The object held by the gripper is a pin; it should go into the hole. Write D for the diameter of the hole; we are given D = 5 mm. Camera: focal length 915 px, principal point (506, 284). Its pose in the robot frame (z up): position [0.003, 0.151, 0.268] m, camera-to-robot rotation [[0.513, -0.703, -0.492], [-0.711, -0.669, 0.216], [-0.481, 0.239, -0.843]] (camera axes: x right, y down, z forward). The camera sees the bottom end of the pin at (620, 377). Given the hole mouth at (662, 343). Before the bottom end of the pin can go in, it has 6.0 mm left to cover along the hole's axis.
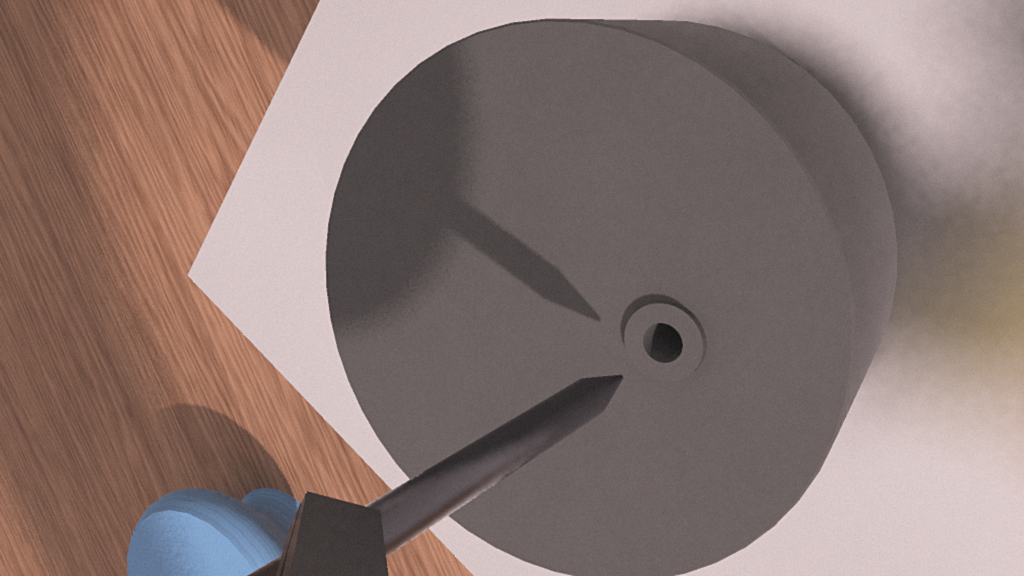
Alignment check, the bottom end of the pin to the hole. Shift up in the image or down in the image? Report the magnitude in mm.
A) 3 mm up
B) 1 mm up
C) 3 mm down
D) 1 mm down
A
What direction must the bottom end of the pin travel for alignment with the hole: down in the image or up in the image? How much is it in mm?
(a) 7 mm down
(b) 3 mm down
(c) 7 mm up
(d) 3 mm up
d
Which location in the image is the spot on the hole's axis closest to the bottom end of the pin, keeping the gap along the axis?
(645, 358)
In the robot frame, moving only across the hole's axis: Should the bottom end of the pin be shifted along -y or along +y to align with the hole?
-y
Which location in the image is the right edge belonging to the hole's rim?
(682, 346)
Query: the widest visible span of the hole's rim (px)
42 px
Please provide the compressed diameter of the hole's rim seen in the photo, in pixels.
37 px
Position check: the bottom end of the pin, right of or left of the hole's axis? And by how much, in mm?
Left, 3 mm
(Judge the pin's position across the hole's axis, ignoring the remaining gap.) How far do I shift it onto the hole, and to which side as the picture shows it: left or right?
3 mm to the right
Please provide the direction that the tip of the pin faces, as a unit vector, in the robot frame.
[0.12, -0.11, -0.99]
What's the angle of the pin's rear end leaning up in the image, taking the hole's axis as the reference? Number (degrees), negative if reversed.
-2
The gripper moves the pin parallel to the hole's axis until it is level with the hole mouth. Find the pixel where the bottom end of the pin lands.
(639, 361)
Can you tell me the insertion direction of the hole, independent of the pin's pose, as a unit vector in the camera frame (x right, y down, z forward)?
[0.48, -0.24, 0.84]
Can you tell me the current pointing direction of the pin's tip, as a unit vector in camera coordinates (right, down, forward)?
[0.61, -0.25, 0.75]
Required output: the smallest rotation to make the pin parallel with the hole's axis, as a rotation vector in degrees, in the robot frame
[6, 7, 0]
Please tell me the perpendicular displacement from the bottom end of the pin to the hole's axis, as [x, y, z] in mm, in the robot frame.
[4.0, -0.6, 0.0]
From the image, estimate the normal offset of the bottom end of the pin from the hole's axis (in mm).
4 mm
